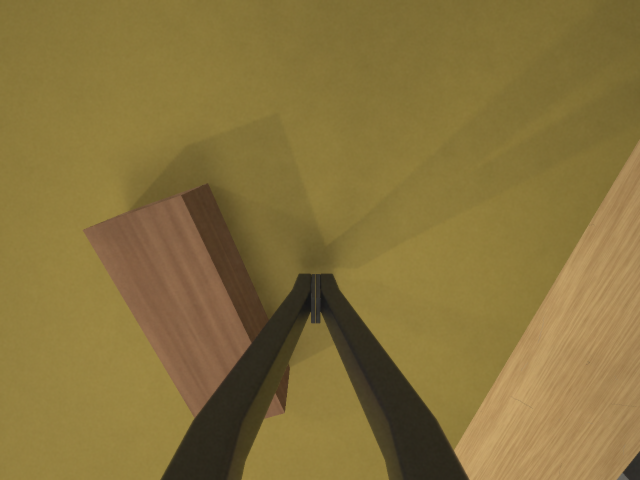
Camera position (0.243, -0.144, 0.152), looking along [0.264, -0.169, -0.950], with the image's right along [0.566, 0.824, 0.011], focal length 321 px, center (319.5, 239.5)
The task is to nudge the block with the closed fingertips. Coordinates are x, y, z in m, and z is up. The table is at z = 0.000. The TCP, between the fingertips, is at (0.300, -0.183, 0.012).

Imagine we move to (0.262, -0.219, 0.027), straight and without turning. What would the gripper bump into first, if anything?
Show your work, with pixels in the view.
Path of the gripper's tip: (315, 284) to (196, 277)
Height above the table: 0.012 m to 0.027 m
After 0.025 m, a finger hits the block at (233, 305).
Answer: The block
